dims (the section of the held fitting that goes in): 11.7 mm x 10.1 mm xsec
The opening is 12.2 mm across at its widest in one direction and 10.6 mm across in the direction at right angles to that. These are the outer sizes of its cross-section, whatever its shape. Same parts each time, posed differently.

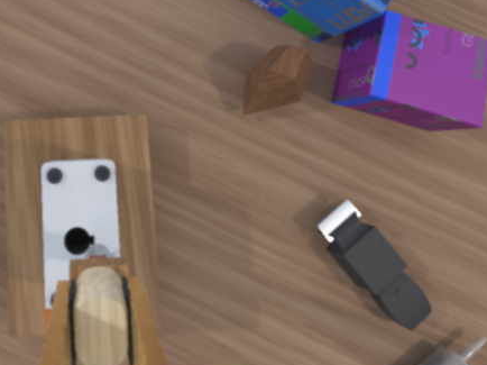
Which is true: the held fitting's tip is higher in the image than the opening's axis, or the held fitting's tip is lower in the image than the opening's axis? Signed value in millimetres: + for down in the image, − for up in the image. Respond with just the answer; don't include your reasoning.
4.7
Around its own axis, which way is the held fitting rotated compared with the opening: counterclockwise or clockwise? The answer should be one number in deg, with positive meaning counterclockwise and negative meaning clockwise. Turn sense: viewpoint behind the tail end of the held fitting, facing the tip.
0.0
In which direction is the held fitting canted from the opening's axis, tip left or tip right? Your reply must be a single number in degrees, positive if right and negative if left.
1.9

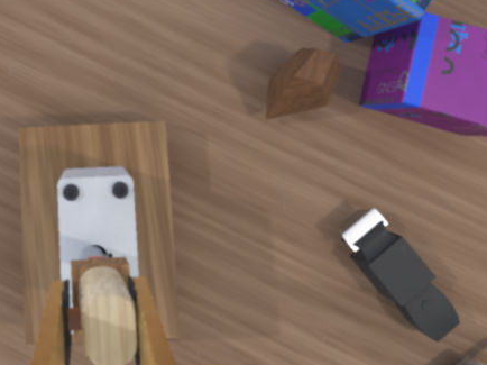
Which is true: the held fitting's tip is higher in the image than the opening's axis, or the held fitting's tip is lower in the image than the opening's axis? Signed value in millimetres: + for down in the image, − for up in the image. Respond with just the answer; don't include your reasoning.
-1.0
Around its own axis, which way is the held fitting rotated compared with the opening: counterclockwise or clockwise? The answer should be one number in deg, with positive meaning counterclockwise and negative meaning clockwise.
0.0
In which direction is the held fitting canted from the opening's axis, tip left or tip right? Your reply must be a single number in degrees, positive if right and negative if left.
-3.9
